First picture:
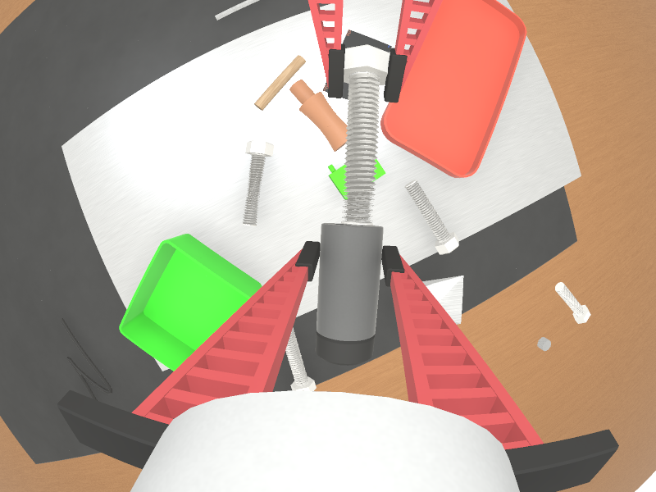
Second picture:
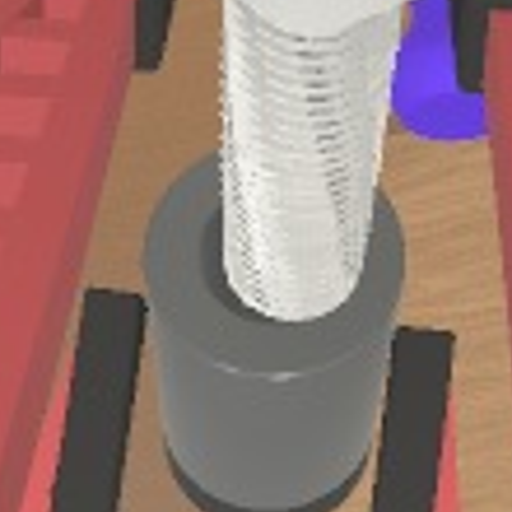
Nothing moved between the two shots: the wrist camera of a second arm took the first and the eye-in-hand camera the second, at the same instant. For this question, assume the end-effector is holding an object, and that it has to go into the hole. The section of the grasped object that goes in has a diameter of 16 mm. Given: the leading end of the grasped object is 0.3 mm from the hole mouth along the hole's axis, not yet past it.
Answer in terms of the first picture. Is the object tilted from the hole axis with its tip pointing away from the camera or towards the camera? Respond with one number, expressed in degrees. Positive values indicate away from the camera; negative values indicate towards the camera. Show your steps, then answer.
If it were straight, the object would be seen about 88° from end-on
It's seen about 88° from end-on
Its tail end leans 88 - 88 = 0°
=> 0
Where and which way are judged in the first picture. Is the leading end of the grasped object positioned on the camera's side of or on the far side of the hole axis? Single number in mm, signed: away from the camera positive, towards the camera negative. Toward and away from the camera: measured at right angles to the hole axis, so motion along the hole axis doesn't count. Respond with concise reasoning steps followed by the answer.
The first picture: tip at (357, 224), hole at (352, 225)
The second picture: tip at (293, 258), hole at (274, 253)
Let g be the gap along the axis, d the offset away from the first picture's camera, and s the offset to the right in the first picture
s ≈ 2.2 mm
In the first picture it looks 0.3 mm out along the axis: 1.0 g + 0.04 d = 0.3
In the second picture it looks -0.5 mm out along the axis: 0.41 g + 0.91 d - 0.1 s = -0.5
Solving: g = 0.3 mm, d = -0.5 mm
=> -0.5
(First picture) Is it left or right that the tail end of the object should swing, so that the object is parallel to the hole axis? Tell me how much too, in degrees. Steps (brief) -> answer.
Tip at (357, 224)
50 mm back along its center line: (362, 122)
If it were straight, that would be at (361, 122)
The difference has a component of 1.0 px right
At about 2.07 px/mm, that's 1.0 / 2.07 = 0.5 mm
Its tail end leans asin(0.5 / 50) = 1° that way, so its tip points left
=> left, 1°
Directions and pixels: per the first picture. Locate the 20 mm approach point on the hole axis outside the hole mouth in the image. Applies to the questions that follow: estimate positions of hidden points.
(354, 183)
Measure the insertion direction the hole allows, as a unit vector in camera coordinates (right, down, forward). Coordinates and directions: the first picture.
[-0.05, 0.99, 0.11]
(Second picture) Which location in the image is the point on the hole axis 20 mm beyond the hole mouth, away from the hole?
(276, 175)
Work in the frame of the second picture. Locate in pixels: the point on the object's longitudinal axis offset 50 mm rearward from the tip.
(309, 36)
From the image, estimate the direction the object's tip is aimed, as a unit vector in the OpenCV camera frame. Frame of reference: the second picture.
[0.05, 0.55, 0.83]
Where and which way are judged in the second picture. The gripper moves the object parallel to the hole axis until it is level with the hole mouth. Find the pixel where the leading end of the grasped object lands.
(293, 260)
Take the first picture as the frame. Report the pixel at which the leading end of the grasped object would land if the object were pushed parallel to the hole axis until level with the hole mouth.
(357, 225)
